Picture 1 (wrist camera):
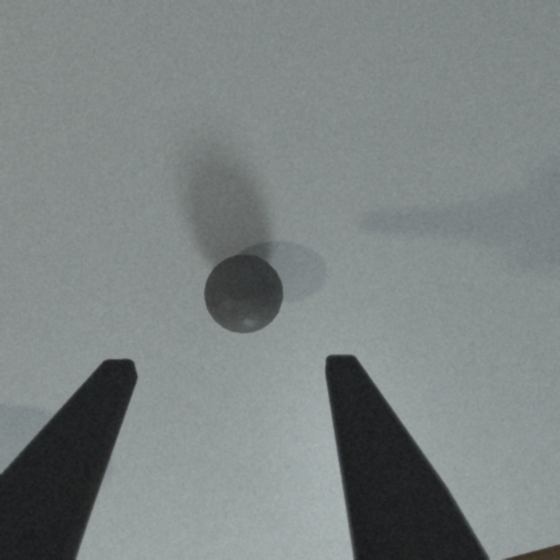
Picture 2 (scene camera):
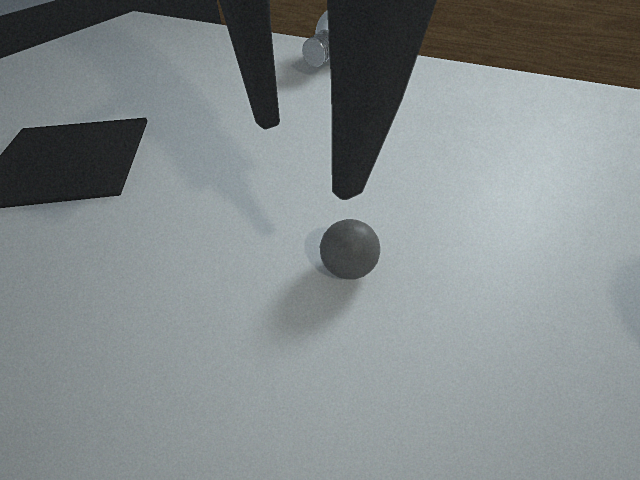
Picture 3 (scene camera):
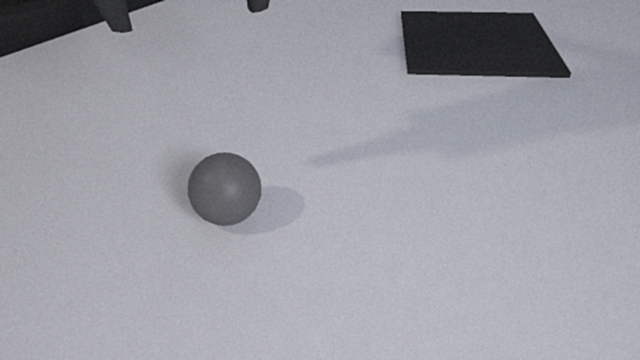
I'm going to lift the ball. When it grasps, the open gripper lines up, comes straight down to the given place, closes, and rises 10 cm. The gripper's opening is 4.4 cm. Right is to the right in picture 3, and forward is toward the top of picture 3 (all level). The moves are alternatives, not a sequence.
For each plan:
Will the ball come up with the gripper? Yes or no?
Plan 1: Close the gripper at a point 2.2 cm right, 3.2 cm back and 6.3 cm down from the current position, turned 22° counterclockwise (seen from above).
No
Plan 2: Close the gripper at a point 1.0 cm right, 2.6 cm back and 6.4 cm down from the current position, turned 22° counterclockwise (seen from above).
Yes
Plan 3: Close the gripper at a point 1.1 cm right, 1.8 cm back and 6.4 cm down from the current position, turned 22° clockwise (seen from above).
Yes
